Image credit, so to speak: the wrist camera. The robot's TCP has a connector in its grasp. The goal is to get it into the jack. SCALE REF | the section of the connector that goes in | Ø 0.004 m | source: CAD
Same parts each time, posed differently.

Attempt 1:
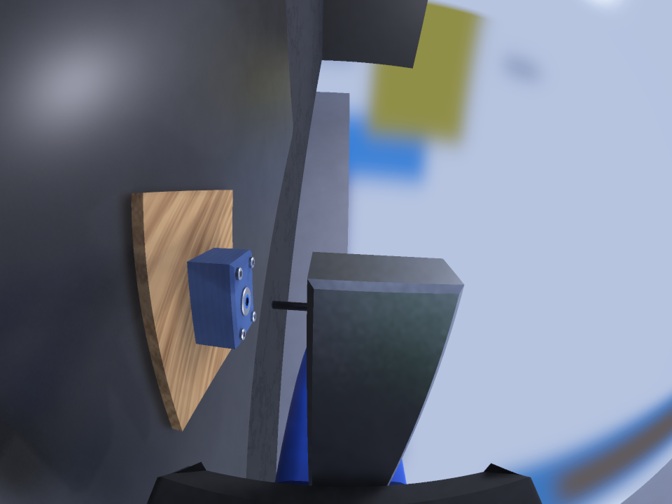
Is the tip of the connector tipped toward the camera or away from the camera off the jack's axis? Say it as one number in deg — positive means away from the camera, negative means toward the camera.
-0.2
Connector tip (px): [271, 304]
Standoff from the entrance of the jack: 12.3 mm

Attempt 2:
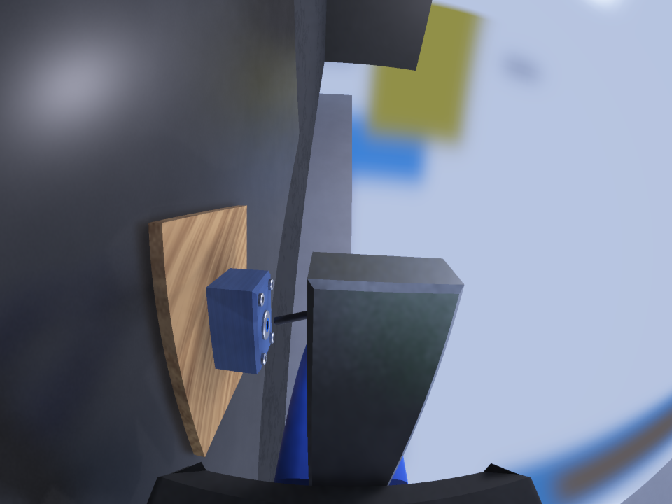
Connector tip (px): [274, 321]
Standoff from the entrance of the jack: 2.8 mm

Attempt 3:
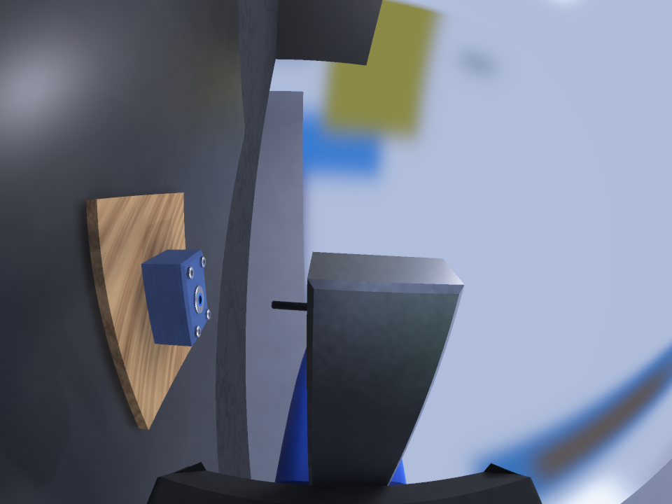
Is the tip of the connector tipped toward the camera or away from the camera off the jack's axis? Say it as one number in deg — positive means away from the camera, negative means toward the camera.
7.2
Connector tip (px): [271, 304]
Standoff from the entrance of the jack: 37.2 mm

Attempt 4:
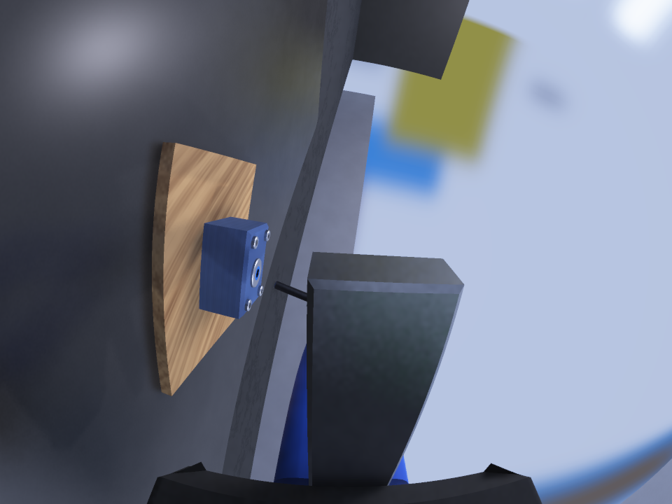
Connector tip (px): [275, 284]
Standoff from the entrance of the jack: 9.2 mm

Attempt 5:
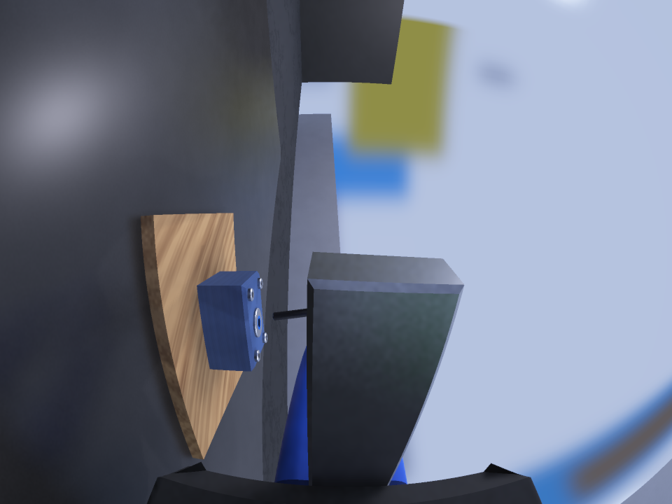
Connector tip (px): [273, 316]
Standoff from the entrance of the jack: 6.9 mm

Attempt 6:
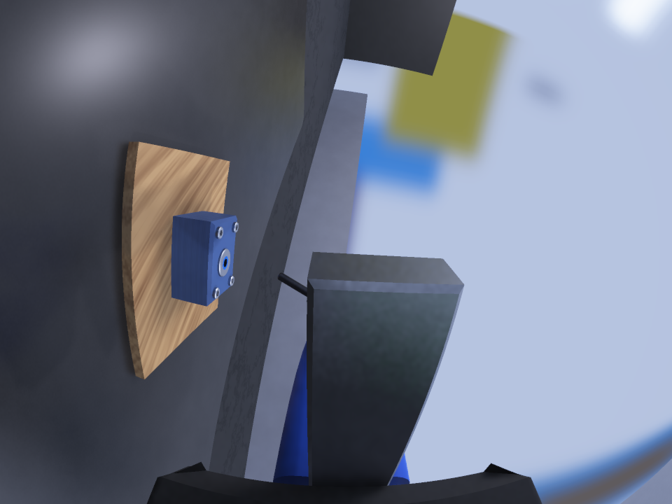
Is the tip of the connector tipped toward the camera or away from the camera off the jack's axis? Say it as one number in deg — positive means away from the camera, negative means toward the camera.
1.2
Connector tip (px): [278, 275]
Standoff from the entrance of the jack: 28.5 mm
